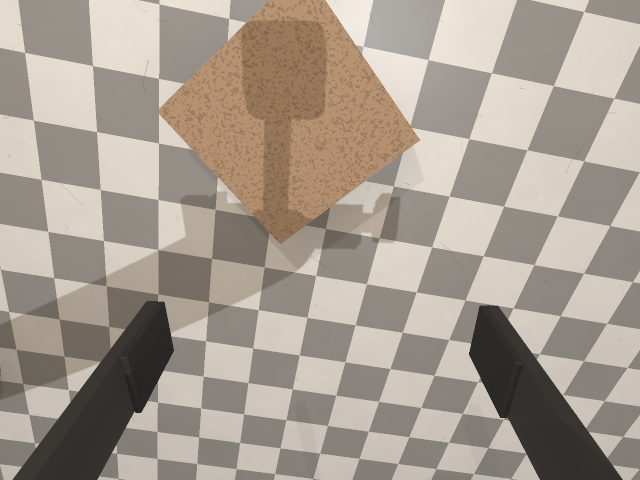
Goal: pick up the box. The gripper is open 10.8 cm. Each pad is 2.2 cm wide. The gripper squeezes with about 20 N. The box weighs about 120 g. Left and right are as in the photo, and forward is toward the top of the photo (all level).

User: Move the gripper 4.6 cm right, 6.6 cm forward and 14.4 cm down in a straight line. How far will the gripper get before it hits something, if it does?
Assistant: About 14.7 cm
